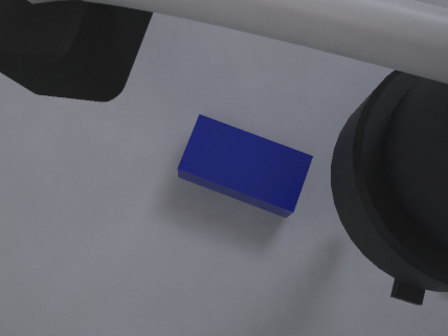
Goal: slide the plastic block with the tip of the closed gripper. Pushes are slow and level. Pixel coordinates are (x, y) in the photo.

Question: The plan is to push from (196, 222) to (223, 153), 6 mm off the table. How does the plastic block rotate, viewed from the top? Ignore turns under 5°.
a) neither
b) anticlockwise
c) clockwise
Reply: c
